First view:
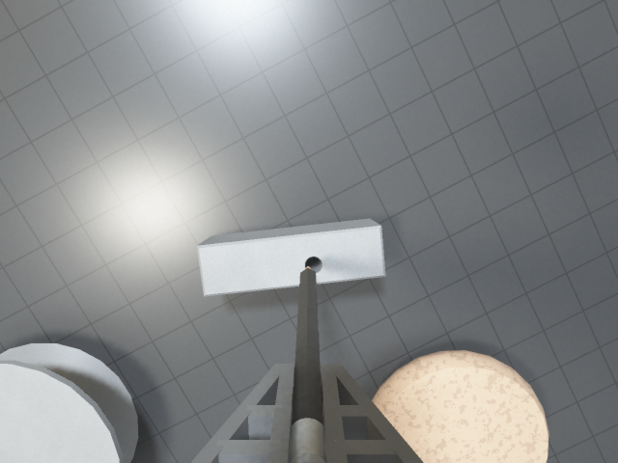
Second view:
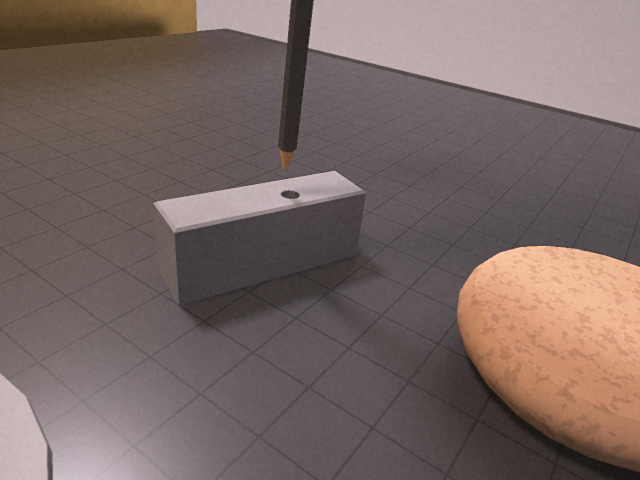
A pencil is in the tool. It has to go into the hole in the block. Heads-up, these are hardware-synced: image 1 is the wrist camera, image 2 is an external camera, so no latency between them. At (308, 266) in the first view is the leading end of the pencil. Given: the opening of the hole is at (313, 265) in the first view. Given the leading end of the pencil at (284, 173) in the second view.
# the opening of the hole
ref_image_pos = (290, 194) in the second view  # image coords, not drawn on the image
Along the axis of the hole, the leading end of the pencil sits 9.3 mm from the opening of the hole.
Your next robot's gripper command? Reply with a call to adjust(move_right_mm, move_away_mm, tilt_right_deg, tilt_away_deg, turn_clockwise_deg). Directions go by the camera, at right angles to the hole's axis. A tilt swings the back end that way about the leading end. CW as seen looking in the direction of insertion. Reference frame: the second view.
adjust(3.0, 0.0, -2, 7, 0)
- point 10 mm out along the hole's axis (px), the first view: (314, 270)
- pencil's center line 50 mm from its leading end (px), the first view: (308, 317)
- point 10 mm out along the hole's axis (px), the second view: (292, 172)
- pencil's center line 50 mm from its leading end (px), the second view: (297, 50)
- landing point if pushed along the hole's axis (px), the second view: (283, 193)
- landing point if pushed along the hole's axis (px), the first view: (307, 262)
